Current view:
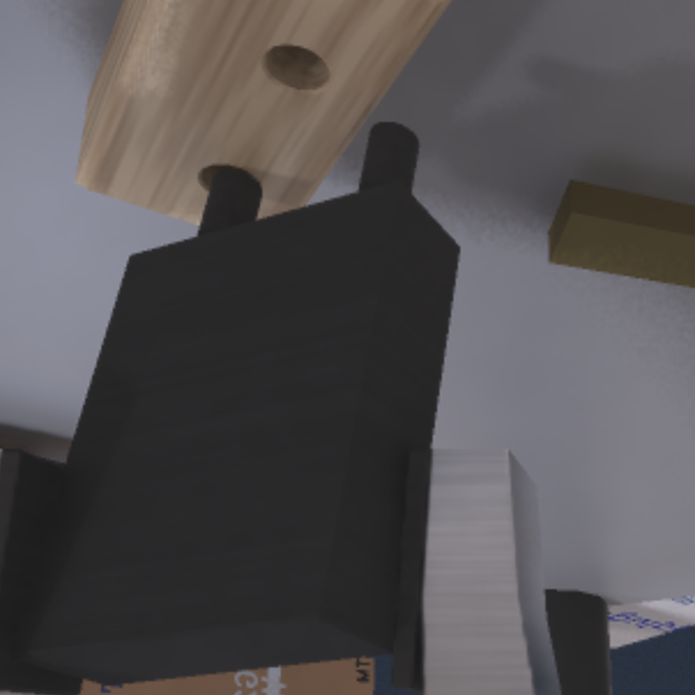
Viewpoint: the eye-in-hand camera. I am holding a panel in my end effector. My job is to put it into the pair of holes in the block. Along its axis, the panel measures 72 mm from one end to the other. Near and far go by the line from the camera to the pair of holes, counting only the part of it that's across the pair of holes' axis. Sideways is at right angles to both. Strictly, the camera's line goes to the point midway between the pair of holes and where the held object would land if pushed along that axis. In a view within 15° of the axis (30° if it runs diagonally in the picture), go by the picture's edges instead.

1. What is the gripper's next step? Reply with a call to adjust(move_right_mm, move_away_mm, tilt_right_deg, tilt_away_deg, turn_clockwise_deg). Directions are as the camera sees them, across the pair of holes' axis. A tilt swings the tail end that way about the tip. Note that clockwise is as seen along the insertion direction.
adjust(-6.9, -2.2, 7, 2, -29)

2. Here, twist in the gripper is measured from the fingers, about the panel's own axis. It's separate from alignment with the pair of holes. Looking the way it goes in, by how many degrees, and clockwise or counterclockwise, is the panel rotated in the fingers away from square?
It's rotated 19° counterclockwise away from square.
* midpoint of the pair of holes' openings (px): (261,130)
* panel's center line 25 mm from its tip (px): (281,307)
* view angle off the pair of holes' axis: 51 deg
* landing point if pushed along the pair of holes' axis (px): (315,152)
